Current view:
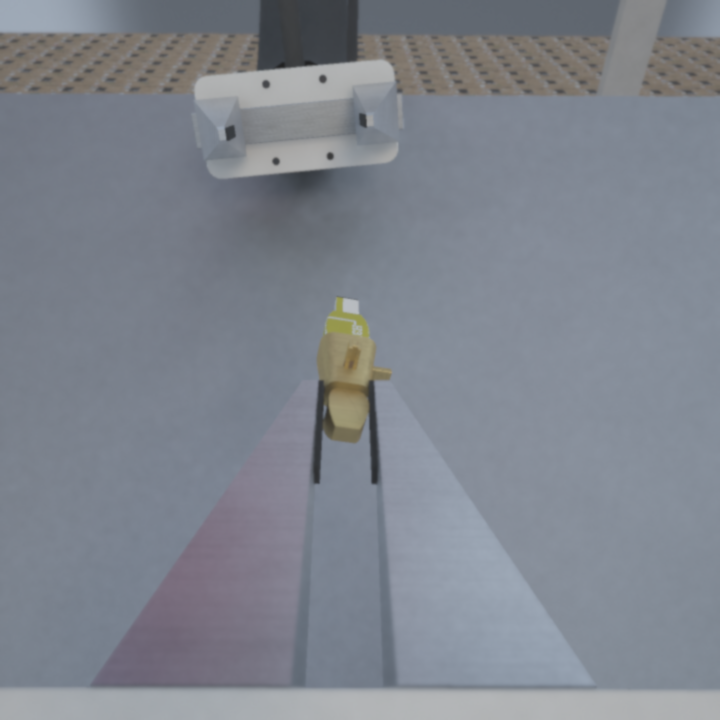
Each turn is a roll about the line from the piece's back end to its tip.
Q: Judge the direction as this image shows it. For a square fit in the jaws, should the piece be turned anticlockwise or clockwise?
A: anticlockwise
